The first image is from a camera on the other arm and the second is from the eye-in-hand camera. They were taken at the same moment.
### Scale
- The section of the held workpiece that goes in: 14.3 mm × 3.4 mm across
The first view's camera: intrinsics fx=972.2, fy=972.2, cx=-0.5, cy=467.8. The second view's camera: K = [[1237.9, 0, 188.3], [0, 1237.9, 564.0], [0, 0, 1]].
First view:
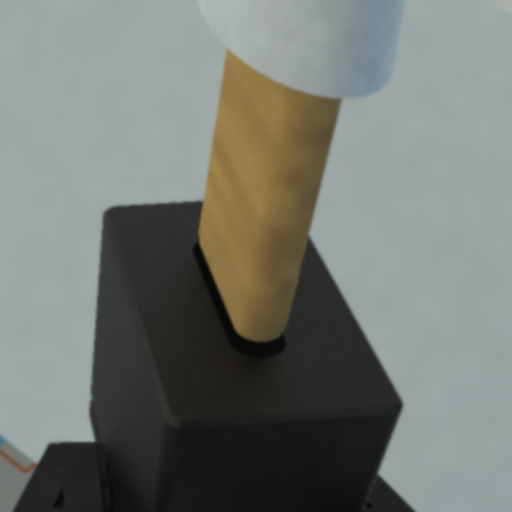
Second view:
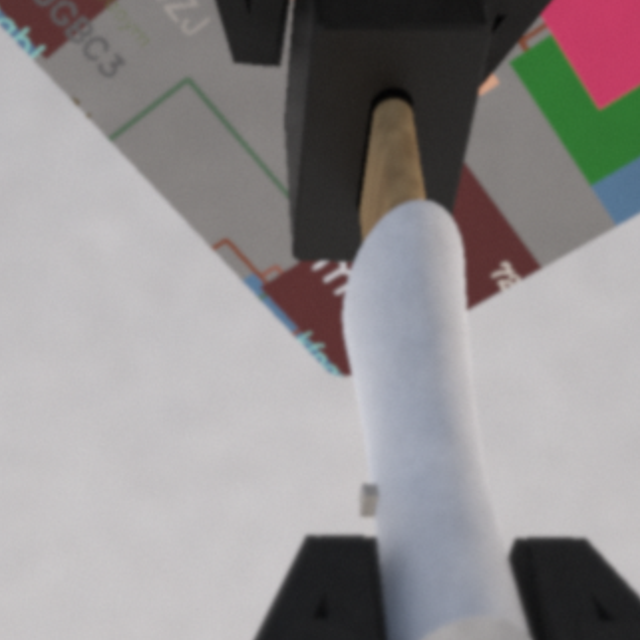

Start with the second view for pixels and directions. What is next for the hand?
It's lined up and straight, so slide it straight in.
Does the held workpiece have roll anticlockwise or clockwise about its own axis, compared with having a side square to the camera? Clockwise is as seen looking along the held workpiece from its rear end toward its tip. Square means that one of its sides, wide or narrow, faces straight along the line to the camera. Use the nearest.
clockwise
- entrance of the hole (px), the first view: (236, 293)
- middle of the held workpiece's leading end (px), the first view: (238, 282)
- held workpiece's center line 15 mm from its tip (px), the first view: (278, 79)
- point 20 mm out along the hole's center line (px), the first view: (291, 10)
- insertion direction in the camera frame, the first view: [0.01, 0.70, 0.72]
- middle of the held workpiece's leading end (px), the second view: (384, 162)
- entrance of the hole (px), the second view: (383, 156)
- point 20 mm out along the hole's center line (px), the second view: (402, 302)
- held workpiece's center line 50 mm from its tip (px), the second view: (441, 603)
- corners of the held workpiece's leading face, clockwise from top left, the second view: (376, 100), (411, 100), (391, 219), (359, 219)
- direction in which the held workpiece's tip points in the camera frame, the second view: [0.01, -0.82, 0.58]
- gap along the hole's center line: 1 mm
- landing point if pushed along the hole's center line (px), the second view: (383, 156)
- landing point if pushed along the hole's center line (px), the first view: (236, 293)
